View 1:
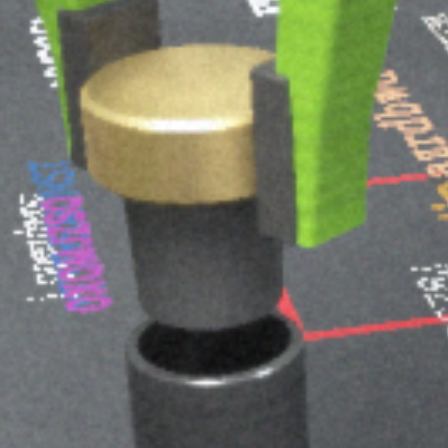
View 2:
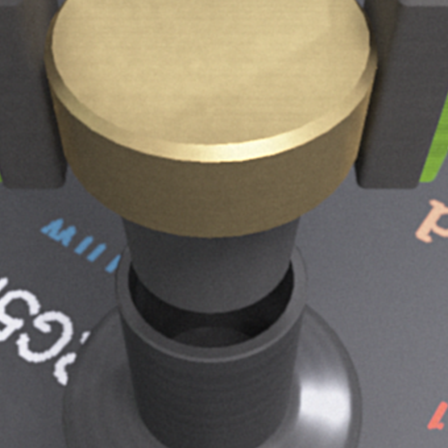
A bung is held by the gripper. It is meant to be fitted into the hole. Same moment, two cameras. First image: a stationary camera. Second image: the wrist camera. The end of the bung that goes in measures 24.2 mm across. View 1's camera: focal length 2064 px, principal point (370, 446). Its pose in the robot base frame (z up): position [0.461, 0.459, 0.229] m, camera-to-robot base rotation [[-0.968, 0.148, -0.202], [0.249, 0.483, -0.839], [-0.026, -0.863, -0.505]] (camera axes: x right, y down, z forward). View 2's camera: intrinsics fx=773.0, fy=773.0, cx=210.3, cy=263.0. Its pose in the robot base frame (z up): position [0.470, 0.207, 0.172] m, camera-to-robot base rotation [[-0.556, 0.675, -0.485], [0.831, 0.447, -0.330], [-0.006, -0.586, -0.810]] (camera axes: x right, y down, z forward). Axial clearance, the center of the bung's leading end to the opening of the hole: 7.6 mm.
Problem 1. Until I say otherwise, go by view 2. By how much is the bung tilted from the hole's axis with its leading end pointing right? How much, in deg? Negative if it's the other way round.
0
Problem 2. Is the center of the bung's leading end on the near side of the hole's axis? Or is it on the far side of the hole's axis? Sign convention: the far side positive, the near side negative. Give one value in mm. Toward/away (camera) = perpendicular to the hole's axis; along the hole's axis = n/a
-0.1
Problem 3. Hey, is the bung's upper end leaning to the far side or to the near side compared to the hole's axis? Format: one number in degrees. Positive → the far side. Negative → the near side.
0
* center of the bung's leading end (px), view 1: (210, 296)
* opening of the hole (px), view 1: (214, 339)
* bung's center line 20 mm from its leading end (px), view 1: (202, 178)
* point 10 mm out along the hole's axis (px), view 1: (210, 283)
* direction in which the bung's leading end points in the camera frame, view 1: [0.03, 0.86, 0.51]
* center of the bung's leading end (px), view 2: (210, 244)
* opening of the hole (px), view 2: (211, 275)
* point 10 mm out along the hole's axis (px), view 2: (210, 233)
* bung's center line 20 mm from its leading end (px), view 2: (210, 141)
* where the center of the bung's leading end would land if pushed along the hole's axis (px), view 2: (211, 275)
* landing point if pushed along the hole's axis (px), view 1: (214, 339)
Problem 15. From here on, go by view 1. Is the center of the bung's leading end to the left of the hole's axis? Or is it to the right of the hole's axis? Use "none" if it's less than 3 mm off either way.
none
